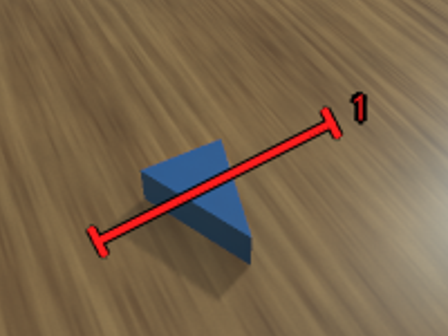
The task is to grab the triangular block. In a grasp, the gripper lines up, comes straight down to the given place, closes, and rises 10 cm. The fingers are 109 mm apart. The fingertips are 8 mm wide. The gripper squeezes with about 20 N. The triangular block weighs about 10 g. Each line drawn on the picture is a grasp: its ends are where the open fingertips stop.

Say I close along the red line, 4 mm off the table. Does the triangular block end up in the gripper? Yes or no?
Yes
